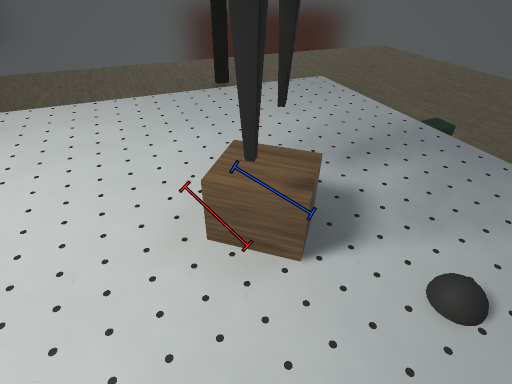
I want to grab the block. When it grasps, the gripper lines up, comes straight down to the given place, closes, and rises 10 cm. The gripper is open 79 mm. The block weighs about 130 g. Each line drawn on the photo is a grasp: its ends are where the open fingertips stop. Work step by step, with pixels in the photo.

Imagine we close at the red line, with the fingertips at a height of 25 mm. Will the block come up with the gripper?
Open fingertips: (184, 186) and (247, 245)
Way in: clear.
The fingers overlap it by 27 mm from their tips.
They meet a corner or a slope.
That's too steep for friction to hold.
Answer: No.
